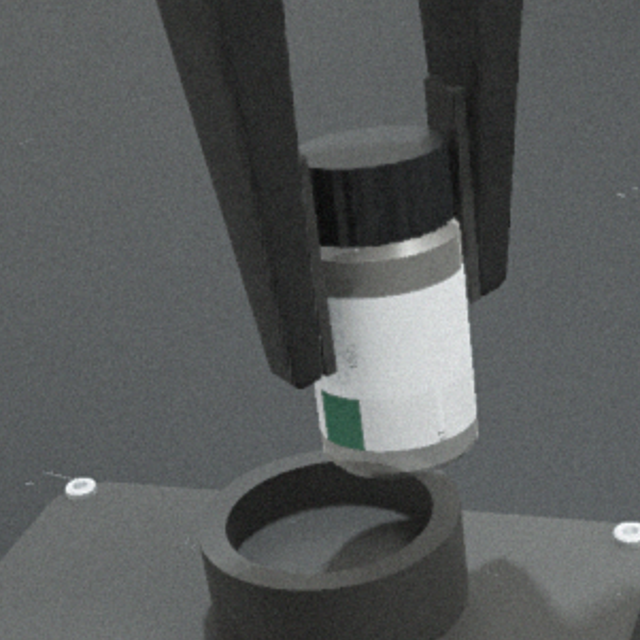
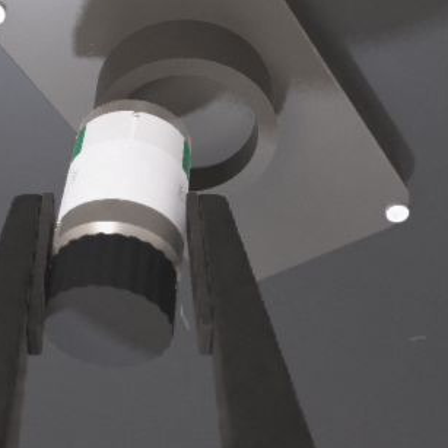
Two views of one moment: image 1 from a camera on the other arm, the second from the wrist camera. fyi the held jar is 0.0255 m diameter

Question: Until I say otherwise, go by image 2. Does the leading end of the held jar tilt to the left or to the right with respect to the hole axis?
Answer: Right

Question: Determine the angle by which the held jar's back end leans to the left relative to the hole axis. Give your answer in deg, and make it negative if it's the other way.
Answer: 3

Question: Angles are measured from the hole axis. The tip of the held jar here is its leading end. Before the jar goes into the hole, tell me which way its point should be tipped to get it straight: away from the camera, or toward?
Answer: Away

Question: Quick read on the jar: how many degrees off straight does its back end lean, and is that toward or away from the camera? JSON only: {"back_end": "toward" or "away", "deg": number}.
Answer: {"back_end": "away", "deg": 5}

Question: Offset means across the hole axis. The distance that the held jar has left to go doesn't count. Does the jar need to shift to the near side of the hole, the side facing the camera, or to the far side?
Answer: far

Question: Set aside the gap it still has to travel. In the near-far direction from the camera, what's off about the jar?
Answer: It's too near the camera.

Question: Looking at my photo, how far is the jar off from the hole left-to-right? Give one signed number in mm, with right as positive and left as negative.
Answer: -11 mm

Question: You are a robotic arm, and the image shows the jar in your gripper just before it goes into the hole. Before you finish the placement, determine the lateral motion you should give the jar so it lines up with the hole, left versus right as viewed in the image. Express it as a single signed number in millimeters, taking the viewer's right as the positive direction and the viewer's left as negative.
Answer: +11 mm
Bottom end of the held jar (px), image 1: (401, 450)
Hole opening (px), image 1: (328, 514)
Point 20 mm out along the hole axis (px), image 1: (313, 410)
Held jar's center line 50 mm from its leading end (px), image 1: (368, 152)
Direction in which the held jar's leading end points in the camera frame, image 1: [0.12, 0.88, 0.45]
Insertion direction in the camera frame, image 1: [0.13, 0.83, 0.54]
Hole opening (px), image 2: (183, 136)
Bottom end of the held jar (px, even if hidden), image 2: (135, 137)
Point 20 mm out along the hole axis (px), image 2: (184, 192)
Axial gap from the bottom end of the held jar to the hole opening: 10 mm
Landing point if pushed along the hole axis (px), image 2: (136, 110)
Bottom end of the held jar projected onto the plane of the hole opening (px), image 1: (407, 503)

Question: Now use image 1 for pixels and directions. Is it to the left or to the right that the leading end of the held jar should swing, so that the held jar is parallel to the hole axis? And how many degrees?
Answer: 0°
